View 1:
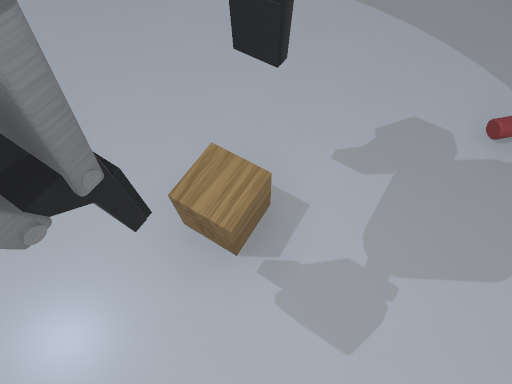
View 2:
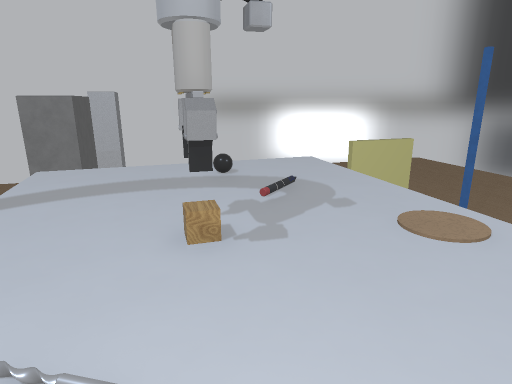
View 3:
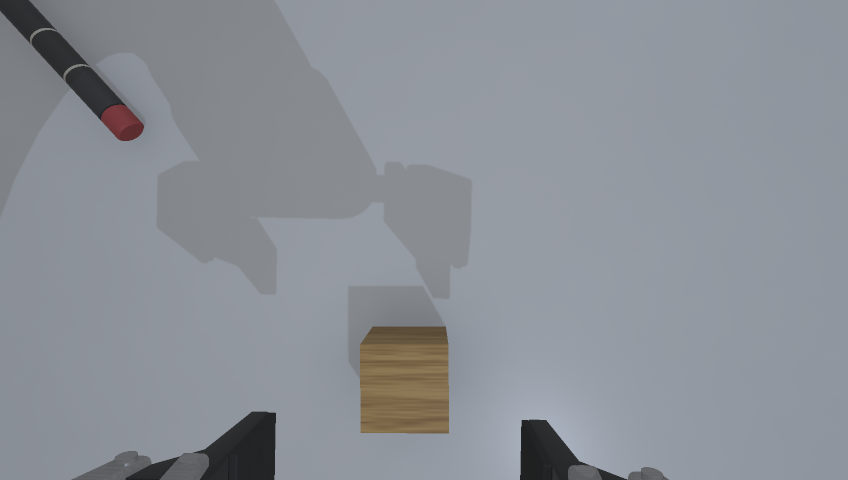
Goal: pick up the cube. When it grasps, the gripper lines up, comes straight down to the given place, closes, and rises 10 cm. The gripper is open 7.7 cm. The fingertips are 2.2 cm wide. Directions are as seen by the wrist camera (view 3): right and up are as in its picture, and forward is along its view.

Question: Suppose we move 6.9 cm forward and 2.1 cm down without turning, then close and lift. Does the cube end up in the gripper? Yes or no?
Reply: Yes

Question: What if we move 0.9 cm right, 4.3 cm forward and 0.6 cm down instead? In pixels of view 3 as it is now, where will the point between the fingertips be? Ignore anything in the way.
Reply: (426, 413)
